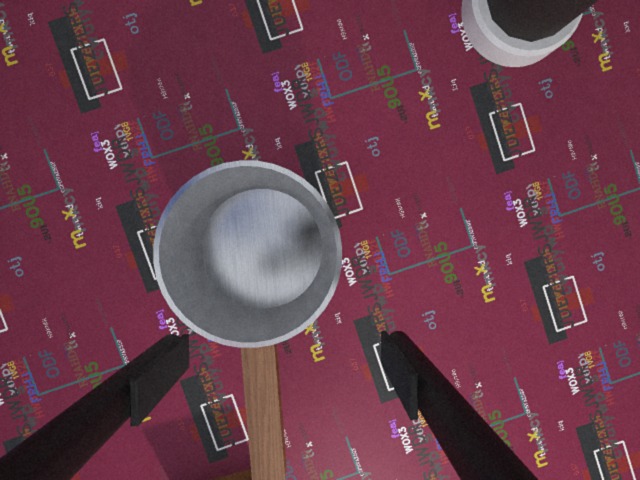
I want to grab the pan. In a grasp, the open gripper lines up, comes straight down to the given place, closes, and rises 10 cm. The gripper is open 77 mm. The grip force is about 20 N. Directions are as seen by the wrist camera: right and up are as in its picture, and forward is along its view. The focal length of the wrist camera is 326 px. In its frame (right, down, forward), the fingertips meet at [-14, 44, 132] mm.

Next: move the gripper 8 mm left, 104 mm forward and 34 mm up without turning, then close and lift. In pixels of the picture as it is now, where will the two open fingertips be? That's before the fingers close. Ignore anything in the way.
[236, 253] and [343, 252]

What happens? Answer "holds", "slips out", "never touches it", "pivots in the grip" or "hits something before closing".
holds

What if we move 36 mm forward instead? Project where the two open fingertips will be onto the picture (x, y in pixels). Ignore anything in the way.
[217, 326] and [367, 324]

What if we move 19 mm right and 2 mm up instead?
[237, 345] and [427, 342]

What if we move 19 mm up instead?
[189, 303] and [380, 300]

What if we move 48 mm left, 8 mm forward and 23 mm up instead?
[85, 290] and [267, 289]
